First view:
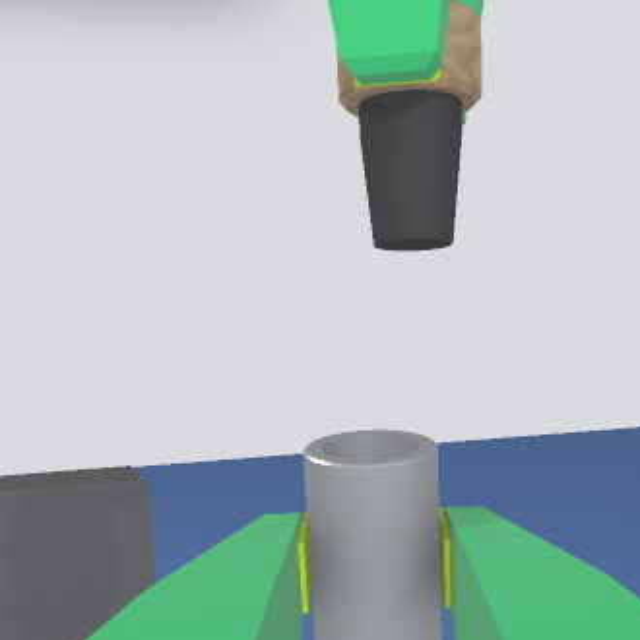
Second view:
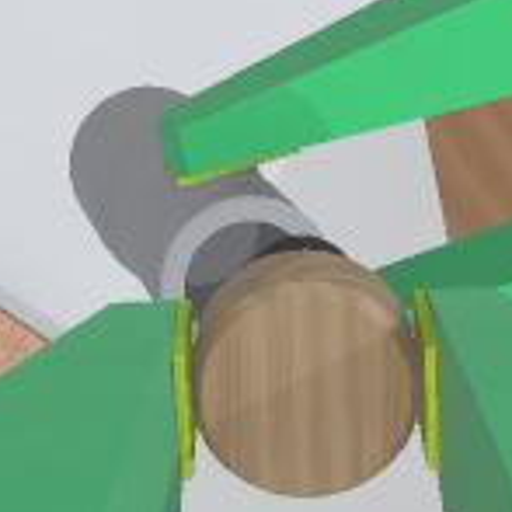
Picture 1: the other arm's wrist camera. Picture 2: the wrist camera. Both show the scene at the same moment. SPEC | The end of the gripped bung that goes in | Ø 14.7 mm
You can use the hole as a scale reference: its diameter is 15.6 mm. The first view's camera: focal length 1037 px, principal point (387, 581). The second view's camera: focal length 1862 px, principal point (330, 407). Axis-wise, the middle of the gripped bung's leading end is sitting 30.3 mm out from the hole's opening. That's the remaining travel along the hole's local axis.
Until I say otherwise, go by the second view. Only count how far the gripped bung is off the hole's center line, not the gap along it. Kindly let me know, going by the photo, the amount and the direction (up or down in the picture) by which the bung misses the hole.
Up, 7.5 mm
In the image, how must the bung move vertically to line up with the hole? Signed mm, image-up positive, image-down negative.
-7.5 mm
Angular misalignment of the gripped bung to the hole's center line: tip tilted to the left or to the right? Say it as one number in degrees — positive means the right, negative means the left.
+13.1
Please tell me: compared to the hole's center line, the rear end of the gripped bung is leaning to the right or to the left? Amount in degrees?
left, 13.1°
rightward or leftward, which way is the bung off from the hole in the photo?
leftward
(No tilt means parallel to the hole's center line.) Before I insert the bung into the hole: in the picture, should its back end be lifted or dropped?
Lifted
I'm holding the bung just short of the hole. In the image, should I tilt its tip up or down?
Down
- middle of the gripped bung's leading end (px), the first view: (413, 245)
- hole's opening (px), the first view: (370, 446)
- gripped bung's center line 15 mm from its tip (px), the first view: (410, 136)
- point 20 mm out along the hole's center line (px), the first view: (365, 317)
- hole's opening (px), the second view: (248, 284)
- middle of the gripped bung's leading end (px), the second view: (301, 289)
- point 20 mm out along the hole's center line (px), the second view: (287, 330)
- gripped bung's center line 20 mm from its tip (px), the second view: (304, 355)
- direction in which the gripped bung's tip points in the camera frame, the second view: [-0.03, -0.37, 0.93]
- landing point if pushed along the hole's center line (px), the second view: (240, 223)
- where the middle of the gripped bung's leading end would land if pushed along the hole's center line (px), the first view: (417, 446)
